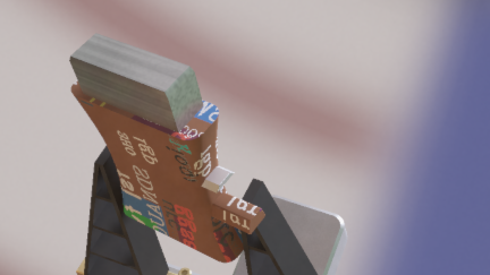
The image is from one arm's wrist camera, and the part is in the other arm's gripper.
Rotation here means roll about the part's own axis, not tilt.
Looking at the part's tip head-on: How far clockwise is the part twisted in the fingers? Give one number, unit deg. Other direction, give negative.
10
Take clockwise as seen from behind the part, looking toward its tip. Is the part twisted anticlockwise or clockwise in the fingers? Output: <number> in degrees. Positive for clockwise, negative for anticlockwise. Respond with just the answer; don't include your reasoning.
-10
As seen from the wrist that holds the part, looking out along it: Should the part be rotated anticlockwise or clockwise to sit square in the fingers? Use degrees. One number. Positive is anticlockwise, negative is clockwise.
-10
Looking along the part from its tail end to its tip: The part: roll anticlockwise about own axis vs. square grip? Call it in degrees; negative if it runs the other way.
10
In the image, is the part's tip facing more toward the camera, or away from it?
Toward
